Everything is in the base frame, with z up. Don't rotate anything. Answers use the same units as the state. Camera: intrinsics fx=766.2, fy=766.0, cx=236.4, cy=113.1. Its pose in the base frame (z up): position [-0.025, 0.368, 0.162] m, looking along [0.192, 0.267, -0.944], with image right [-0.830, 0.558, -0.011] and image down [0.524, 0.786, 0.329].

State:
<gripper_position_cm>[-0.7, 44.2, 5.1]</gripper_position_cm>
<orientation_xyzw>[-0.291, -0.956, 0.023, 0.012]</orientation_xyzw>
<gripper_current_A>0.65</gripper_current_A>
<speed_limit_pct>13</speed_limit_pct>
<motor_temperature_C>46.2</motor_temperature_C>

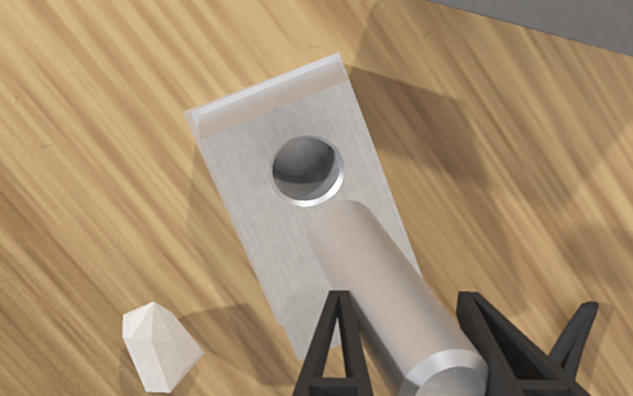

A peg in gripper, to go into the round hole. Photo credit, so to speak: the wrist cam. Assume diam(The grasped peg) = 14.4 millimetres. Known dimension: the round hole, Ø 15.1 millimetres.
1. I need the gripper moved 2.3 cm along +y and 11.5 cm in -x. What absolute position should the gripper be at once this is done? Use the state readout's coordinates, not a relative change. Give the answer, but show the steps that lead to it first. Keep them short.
Now at [-0.7, 44.2, 5.1]
Move by [-11.5, 2.3, 0.0]
x: -0.7 - 11.5 = -12.2
y: 44.2 + 2.3 = 46.5
z: 5.1 + 0.0 = 5.1
So: [-12.2, 46.5, 5.1]
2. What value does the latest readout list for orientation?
[-0.291, -0.956, 0.023, 0.012]
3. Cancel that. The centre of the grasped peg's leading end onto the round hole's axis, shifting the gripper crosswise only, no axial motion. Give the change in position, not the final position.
[0.1, -0.6, 0.0]
